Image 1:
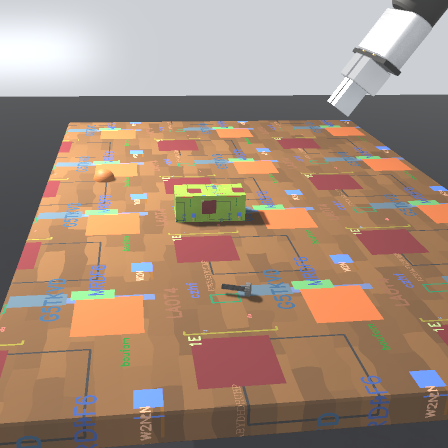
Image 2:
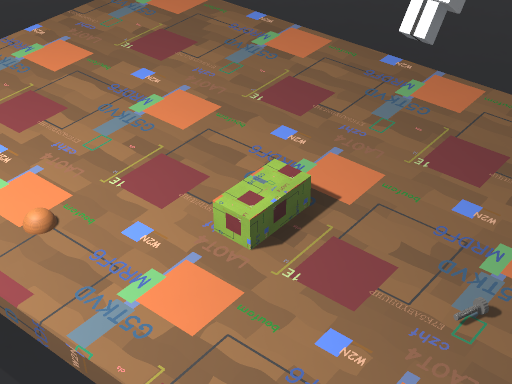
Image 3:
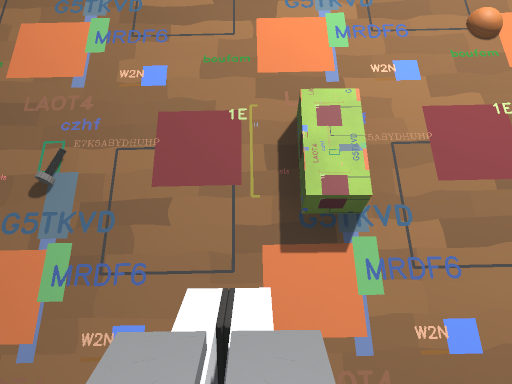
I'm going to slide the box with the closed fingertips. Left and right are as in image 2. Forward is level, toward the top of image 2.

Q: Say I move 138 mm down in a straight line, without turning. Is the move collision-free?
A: Yes.
